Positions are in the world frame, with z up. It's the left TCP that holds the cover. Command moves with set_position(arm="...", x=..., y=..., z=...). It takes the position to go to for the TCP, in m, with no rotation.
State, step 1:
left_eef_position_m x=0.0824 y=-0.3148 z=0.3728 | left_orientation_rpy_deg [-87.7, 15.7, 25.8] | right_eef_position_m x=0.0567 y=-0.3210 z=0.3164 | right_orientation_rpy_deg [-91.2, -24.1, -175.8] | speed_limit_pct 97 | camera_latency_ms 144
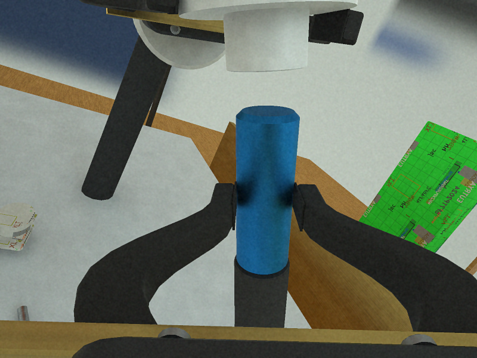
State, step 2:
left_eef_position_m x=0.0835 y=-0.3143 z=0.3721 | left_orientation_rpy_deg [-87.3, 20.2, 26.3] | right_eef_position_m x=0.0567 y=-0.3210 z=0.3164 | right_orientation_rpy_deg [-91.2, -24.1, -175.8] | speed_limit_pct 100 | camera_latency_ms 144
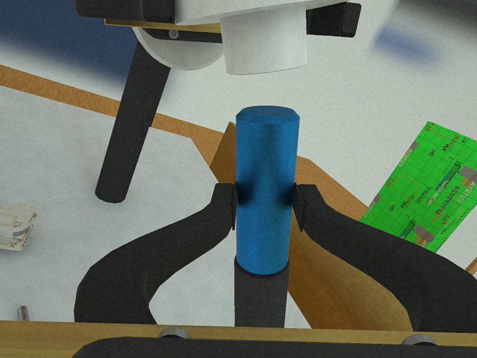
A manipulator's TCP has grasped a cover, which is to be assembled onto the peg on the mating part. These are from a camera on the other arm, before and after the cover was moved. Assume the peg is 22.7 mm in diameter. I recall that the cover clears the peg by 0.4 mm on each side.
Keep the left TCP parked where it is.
set_position(arm="left", x=0.0835, y=-0.3143, z=0.3721)
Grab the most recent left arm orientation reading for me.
[-87.3, 20.2, 26.3]
